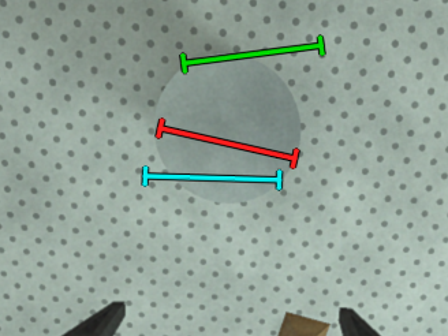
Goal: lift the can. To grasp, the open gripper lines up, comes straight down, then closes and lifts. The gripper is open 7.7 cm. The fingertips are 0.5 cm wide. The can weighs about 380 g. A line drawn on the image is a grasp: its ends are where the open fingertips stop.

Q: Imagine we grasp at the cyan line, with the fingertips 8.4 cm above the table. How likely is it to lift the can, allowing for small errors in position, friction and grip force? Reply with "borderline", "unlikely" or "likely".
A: unlikely
